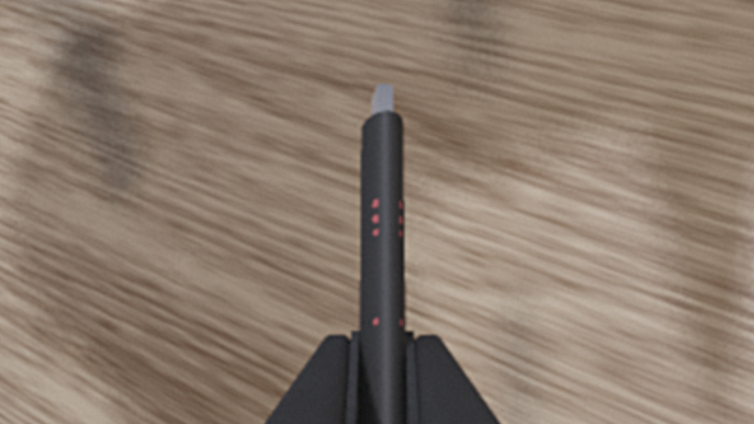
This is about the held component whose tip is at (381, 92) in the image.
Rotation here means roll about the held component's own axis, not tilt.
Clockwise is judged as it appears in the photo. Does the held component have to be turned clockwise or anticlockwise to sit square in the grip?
anticlockwise
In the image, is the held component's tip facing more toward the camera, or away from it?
away
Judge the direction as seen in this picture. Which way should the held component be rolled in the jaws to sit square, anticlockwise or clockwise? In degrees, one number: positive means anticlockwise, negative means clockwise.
10
